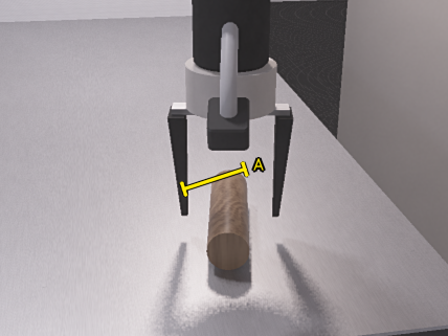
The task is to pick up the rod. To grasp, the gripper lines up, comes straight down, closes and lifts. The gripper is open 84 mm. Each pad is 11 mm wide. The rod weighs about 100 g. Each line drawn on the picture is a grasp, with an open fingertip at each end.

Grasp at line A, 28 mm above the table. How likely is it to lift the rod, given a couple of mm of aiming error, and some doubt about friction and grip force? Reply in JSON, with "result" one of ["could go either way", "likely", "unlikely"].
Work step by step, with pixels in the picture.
Open fingertips: [183, 189] and [244, 169]
Way in: clear.
The fingers overlap it by 9 mm from their tips.
They meet a corner or a slope.
That's too steep for friction to hold.
Answer: {"result": "unlikely"}
